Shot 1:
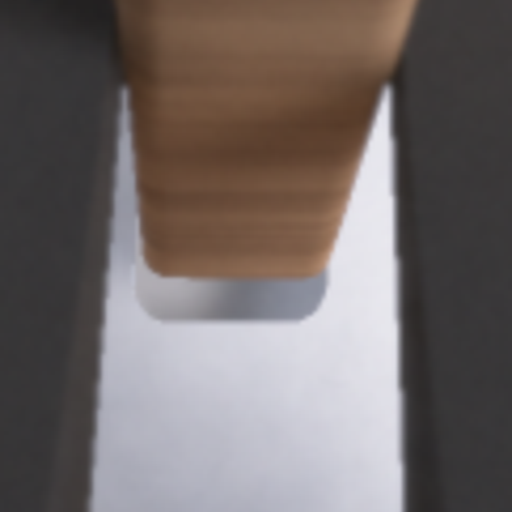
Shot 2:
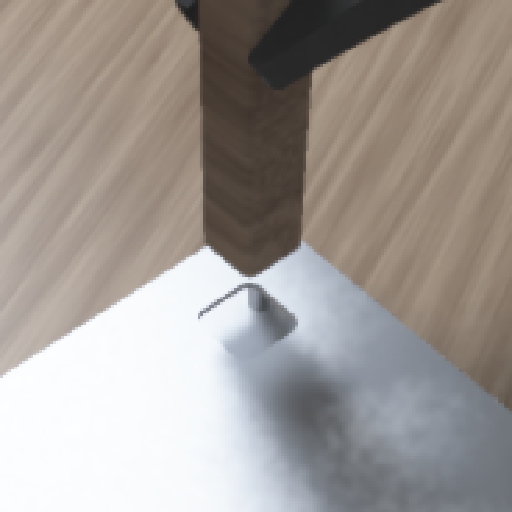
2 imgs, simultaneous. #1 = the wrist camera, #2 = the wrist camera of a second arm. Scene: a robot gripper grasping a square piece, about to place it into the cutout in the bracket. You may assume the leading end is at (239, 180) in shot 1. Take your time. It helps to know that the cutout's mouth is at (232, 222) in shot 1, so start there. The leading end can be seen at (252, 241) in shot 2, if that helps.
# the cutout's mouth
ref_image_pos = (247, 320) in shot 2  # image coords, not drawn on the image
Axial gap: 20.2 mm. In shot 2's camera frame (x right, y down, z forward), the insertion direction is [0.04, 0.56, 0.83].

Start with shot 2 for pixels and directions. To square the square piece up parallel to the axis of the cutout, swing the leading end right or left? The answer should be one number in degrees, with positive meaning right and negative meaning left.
-0.6

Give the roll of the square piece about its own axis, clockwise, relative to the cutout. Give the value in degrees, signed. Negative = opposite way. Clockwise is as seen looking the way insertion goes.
0.0

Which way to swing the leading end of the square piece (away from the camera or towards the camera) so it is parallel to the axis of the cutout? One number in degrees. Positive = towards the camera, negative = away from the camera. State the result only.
-0.7

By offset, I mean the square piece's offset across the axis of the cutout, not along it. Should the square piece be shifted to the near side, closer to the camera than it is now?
Yes

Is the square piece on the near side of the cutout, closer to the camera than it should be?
No
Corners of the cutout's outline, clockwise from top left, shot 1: (140, 124), (328, 126), (327, 322), (131, 322)
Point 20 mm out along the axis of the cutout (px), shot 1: (232, 167)
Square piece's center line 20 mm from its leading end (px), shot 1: (245, 113)
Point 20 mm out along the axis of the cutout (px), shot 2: (249, 246)
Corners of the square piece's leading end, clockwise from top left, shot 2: (199, 239), (255, 203), (305, 244), (248, 281)
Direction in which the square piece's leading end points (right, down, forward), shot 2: [0.05, 0.57, 0.82]
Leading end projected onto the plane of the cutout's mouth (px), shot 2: (249, 316)
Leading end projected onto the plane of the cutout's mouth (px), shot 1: (238, 234)

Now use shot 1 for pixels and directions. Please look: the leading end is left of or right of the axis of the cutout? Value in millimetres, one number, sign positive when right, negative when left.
0.5
